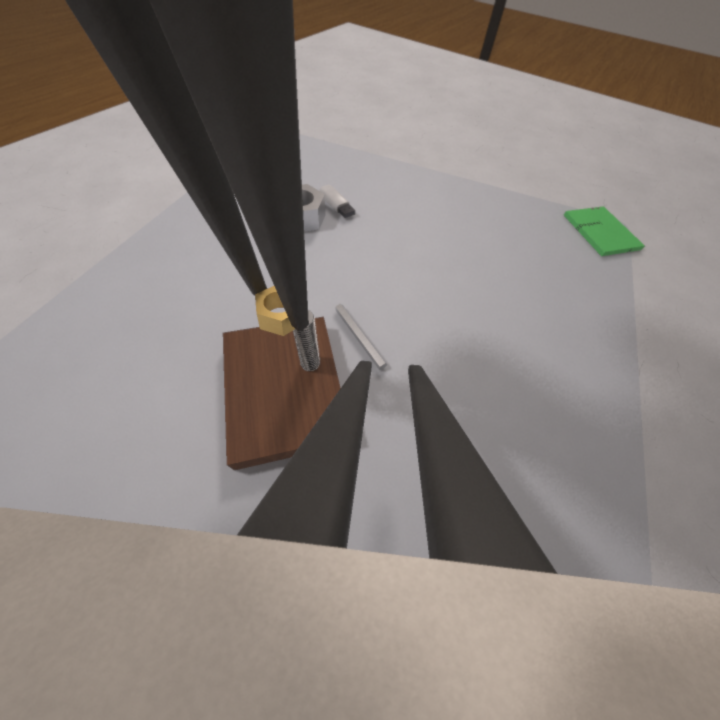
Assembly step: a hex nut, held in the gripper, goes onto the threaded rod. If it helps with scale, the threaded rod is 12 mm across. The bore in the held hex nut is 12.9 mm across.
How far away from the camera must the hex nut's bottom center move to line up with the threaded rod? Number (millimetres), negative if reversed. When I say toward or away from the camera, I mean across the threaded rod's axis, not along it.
5.8
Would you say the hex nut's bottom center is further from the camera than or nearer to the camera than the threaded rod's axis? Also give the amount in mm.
5.8 mm nearer
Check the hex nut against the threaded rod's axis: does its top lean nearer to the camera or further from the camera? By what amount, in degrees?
3 deg further
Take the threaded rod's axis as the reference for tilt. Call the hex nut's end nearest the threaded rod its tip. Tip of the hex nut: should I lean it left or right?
Right.
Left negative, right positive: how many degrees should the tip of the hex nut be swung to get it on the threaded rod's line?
5°
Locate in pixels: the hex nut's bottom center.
x=280, y=317
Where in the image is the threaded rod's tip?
x=302, y=317
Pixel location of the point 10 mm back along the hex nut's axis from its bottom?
x=278, y=302
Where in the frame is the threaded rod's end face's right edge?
x=313, y=314
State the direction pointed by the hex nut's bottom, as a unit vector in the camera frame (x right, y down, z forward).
[-0.11, 0.57, 0.81]
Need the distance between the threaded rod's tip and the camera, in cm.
16.0 cm
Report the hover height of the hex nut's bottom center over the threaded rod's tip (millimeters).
9.3
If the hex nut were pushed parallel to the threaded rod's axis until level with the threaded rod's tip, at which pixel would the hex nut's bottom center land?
x=284, y=329
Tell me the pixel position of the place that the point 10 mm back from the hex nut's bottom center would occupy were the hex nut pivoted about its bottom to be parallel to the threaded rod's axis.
x=276, y=303
